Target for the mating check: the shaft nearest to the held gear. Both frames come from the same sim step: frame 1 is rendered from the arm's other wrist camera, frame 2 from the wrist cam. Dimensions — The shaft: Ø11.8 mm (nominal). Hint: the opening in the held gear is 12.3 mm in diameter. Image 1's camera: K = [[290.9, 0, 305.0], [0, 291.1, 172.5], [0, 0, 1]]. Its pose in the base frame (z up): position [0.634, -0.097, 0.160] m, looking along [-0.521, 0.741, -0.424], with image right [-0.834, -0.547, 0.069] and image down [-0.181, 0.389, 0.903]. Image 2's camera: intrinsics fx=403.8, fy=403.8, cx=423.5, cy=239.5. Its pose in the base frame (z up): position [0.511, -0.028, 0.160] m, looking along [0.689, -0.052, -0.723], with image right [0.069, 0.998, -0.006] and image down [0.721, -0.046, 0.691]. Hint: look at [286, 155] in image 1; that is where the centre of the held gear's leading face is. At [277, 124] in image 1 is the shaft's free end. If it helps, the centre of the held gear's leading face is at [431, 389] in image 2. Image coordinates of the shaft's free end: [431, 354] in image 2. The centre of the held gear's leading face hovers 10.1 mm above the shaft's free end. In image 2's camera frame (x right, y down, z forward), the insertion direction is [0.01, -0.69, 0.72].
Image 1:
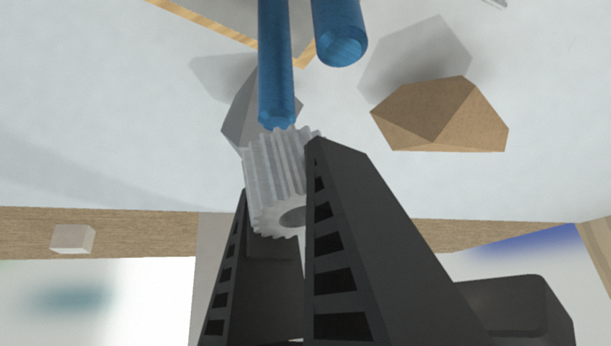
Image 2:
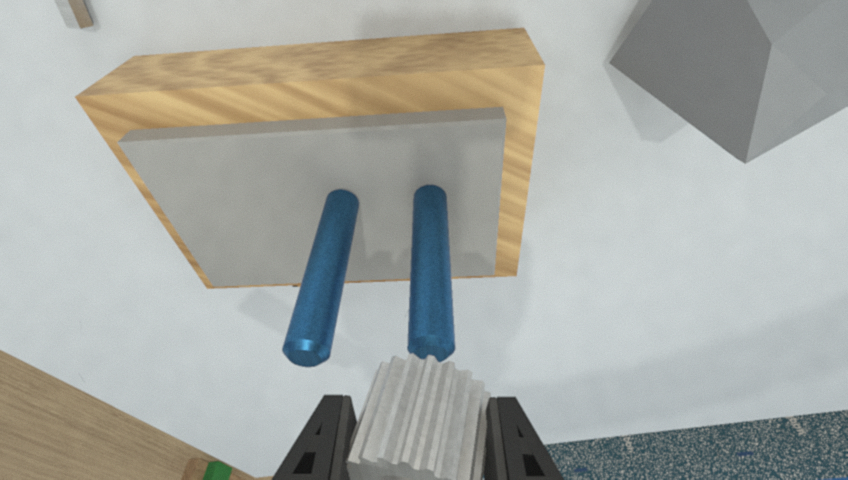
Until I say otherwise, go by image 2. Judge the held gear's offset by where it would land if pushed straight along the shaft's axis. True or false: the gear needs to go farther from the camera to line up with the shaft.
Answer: True
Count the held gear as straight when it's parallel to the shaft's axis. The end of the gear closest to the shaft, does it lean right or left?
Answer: It leans right.
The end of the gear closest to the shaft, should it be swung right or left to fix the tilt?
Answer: It should be swung left.
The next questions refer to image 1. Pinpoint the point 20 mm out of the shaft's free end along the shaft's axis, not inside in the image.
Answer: [279, 185]
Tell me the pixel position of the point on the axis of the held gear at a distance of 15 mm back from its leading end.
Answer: [297, 199]
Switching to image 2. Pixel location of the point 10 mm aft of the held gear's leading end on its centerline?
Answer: [421, 435]
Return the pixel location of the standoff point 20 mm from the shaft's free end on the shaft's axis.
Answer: [432, 442]
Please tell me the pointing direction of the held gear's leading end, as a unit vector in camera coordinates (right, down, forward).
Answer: [0.23, -0.64, 0.74]
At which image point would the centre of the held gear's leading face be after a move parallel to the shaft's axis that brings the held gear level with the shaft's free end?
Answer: [431, 348]
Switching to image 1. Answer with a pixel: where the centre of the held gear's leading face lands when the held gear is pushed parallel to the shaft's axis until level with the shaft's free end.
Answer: [284, 127]
